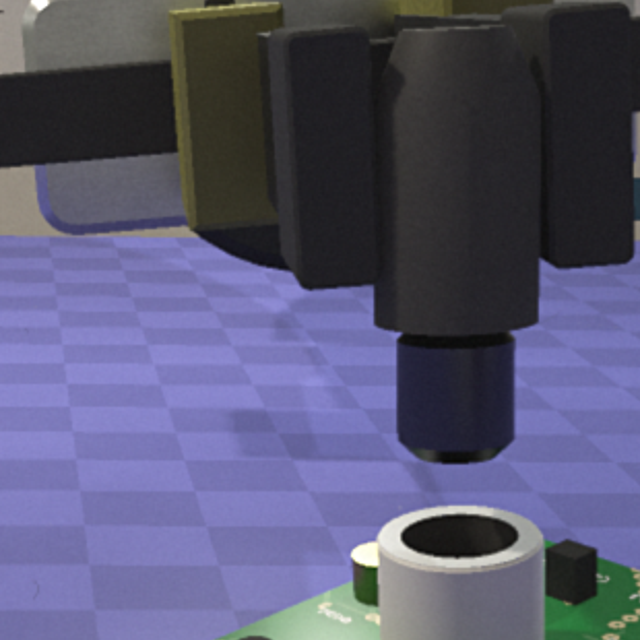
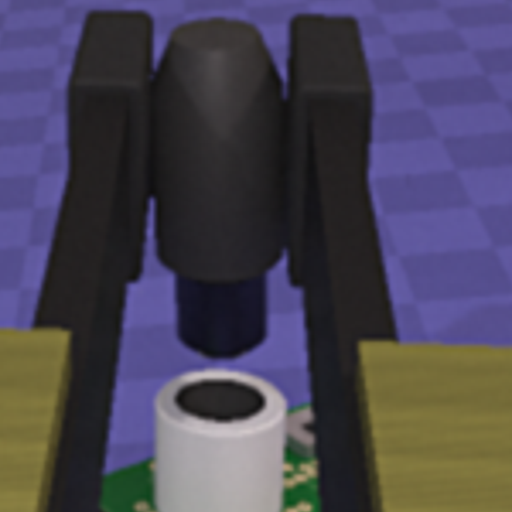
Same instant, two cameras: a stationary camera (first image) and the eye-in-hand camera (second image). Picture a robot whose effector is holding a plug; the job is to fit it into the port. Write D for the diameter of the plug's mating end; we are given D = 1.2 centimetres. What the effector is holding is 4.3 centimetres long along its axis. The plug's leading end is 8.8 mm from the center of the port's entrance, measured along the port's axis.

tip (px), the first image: (455, 455)
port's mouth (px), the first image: (459, 536)
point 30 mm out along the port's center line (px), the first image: (453, 258)
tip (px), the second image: (222, 342)
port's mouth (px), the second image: (220, 400)
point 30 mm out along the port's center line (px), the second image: (225, 186)
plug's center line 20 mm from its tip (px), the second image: (219, 206)
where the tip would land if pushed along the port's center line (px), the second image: (220, 403)
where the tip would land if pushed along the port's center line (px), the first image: (457, 532)

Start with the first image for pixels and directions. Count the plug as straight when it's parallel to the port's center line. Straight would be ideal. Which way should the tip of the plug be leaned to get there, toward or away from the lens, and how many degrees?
Away from the lens, 7°

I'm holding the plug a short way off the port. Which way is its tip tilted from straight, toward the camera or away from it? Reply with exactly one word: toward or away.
toward

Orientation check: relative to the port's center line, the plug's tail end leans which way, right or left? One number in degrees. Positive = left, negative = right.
-1

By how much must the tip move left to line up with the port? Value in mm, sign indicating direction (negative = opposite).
-0.2

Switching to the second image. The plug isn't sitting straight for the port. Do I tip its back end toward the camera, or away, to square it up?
Away
